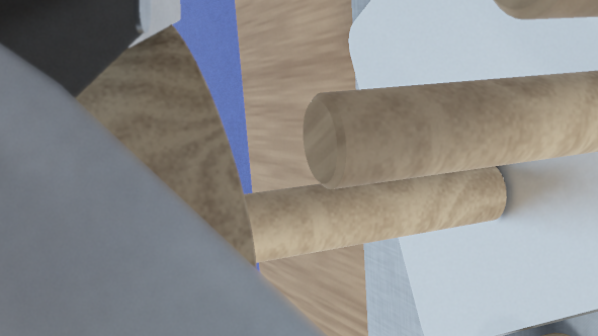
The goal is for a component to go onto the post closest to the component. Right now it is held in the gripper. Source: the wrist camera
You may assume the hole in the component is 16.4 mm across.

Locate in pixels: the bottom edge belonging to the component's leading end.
[240, 311]
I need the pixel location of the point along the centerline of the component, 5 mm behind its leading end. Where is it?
[161, 177]
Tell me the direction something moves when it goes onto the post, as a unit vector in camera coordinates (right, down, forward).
[0.89, -0.11, 0.45]
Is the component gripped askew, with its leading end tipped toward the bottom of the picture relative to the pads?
no
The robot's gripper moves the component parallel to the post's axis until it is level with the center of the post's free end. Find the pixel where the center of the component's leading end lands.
[331, 151]
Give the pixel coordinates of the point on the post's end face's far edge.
[303, 143]
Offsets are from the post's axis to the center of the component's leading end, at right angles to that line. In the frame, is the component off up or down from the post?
down
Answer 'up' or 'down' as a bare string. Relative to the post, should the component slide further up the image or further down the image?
up
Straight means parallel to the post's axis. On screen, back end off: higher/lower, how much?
Lower, 10°
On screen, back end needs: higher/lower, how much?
Higher, 10°
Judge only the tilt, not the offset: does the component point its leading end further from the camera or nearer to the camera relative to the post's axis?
nearer
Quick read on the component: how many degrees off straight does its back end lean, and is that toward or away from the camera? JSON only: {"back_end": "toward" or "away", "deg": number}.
{"back_end": "away", "deg": 2}
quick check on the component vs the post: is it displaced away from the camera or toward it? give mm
toward the camera, 4.1 mm
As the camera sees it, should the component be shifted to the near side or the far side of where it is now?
the far side
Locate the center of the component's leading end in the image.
[197, 166]
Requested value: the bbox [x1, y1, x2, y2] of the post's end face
[302, 99, 337, 183]
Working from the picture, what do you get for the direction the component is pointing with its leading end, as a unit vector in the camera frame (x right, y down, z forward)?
[0.87, -0.28, 0.41]
